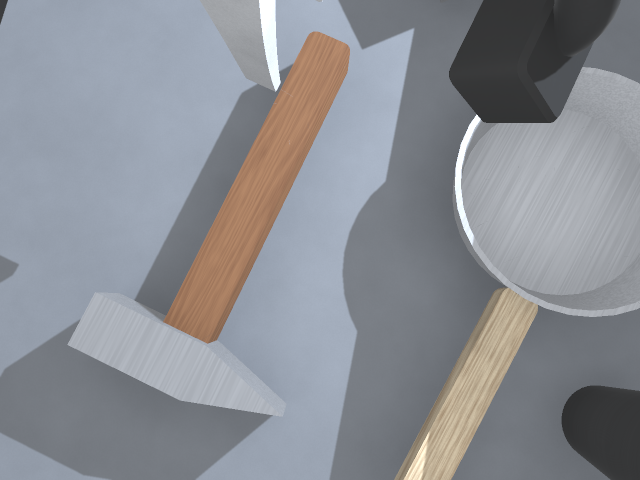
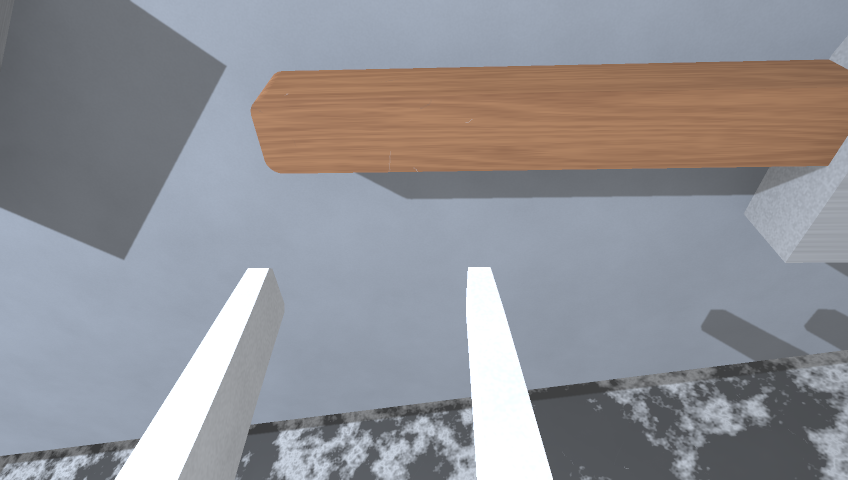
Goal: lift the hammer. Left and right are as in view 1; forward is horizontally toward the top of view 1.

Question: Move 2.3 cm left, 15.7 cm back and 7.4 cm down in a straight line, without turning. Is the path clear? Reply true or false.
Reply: false
